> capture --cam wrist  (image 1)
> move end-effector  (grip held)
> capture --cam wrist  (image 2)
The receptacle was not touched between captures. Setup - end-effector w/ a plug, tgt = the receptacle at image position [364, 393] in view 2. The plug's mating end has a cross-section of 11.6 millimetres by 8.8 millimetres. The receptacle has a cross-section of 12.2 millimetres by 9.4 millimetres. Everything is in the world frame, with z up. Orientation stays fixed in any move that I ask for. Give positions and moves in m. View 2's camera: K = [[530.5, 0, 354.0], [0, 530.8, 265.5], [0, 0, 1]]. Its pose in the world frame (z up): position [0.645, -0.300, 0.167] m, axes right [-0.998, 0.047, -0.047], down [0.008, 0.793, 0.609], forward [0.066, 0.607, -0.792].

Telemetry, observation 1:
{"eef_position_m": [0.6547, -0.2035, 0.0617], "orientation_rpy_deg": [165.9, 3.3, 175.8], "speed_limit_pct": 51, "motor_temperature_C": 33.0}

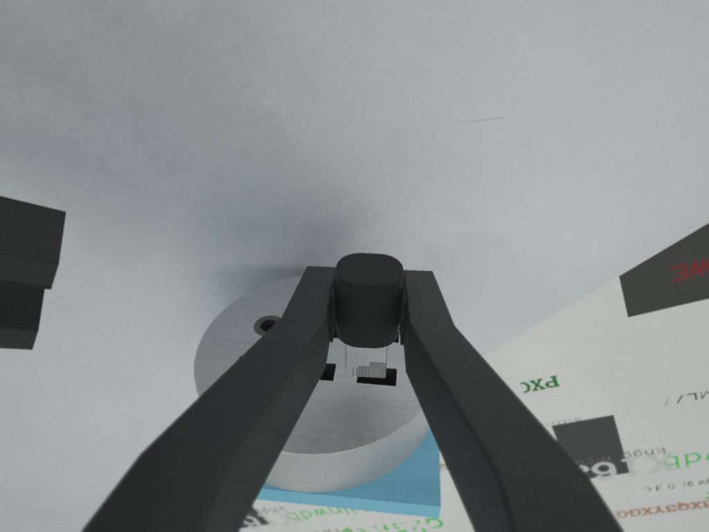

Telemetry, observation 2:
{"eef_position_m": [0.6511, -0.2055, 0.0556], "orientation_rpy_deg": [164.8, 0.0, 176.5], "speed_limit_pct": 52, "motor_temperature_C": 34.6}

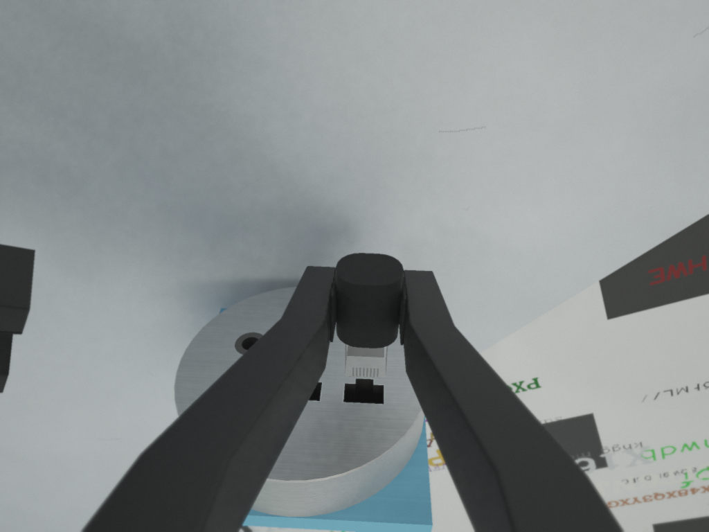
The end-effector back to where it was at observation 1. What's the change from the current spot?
[0.0036, 0.0020, 0.0061]

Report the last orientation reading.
[164.8, 0.0, 176.5]

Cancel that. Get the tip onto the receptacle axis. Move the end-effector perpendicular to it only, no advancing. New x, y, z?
[0.6513, -0.2055, 0.0555]
